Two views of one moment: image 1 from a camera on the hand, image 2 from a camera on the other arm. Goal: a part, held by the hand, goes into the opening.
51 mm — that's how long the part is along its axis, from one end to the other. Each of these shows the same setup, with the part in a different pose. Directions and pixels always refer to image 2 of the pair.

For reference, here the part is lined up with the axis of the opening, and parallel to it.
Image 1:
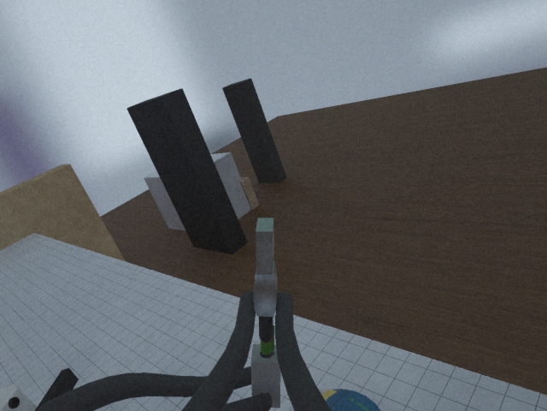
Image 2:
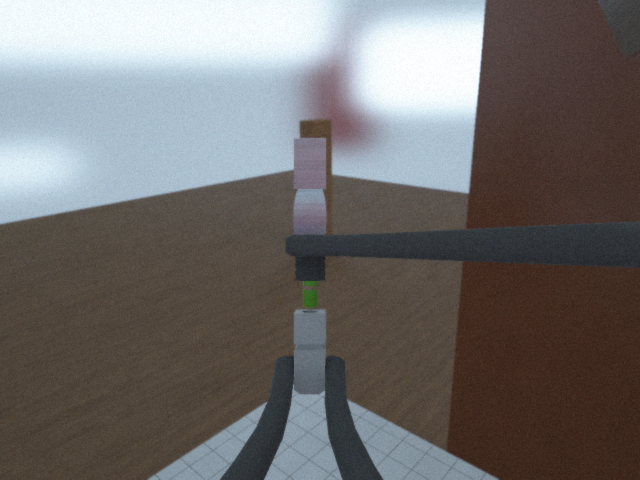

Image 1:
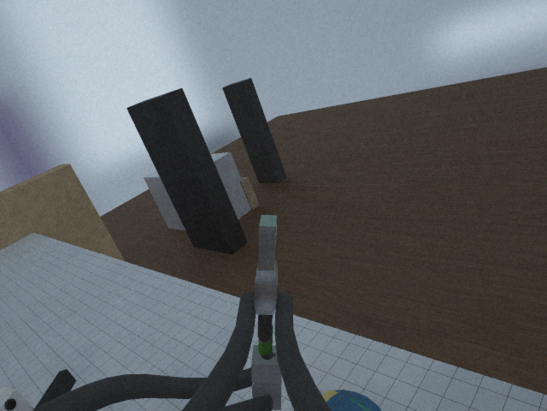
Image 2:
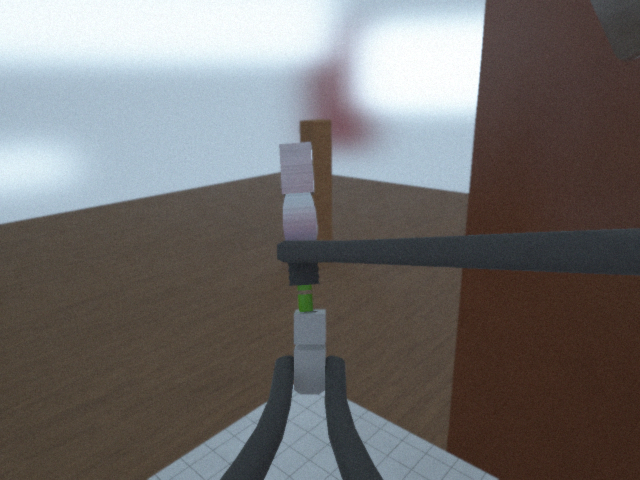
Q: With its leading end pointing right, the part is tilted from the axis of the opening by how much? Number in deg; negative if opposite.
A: 4
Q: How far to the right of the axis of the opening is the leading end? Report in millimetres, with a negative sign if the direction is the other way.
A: -1.3
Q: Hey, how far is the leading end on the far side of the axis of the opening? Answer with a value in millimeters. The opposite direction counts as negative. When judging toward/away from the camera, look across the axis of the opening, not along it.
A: -1.1
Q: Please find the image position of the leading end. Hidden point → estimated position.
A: [306, 311]
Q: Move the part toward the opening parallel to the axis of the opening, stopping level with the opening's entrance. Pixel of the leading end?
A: [306, 312]
